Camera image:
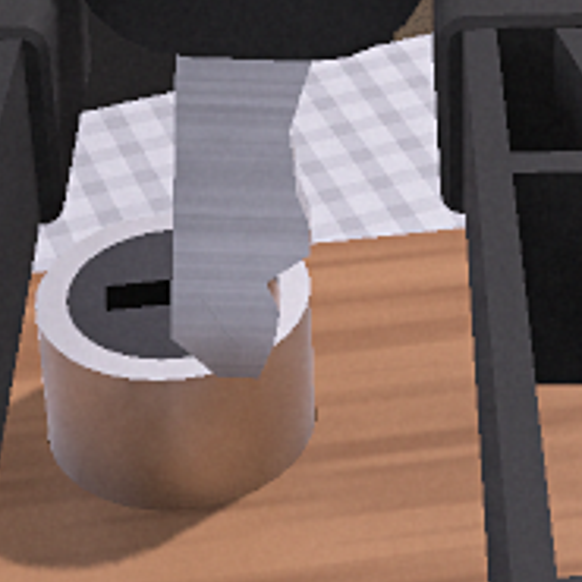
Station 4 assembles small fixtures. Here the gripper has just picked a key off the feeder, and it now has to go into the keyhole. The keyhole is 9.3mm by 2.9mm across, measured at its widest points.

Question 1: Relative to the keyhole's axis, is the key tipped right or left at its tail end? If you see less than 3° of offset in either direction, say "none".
Right
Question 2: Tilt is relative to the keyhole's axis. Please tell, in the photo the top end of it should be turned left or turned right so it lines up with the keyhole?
left
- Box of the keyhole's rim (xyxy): [104, 272, 242, 311]
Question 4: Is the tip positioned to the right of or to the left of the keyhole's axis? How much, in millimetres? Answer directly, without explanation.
4.0 mm right
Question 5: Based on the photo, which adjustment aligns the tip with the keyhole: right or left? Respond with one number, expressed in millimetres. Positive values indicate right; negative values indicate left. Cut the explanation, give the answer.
-4.0
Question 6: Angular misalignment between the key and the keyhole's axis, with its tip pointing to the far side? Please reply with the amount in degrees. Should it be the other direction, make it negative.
0
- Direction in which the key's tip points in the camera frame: [-0.07, 0.89, 0.46]
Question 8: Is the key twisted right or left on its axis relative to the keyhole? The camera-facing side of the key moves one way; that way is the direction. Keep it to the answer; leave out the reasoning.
Left
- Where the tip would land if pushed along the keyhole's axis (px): (240, 395)
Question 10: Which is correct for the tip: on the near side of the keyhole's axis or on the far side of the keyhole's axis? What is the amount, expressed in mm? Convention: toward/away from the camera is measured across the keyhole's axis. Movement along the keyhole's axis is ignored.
11.7 mm to the near side
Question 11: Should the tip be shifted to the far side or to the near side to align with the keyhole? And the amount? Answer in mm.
11.7 mm to the far side
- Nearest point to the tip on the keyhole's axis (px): (171, 264)
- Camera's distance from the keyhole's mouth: 17.0 cm
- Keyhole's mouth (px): (173, 292)
